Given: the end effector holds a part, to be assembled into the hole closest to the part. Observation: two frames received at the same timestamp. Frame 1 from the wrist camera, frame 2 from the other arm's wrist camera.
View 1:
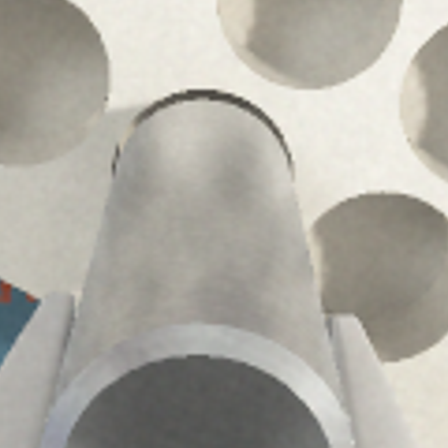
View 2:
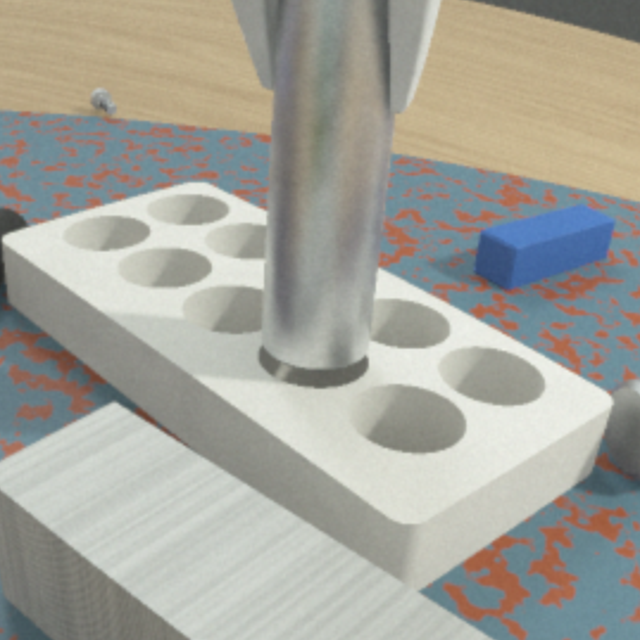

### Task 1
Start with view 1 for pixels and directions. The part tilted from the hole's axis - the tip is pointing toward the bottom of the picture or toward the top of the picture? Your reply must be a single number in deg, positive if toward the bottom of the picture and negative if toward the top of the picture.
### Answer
0
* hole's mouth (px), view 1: [202, 178]
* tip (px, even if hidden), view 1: [202, 183]
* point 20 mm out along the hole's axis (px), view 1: [202, 213]
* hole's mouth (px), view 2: [313, 357]
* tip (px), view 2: [314, 347]
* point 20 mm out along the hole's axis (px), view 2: [319, 289]
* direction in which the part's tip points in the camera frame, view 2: [-0.05, 0.76, 0.65]
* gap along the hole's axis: 3.1 mm
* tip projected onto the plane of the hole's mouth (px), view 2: [313, 357]
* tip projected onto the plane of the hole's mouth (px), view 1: [202, 178]
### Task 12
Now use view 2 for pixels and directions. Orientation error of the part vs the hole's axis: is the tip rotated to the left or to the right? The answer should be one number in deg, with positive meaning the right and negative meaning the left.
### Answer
0
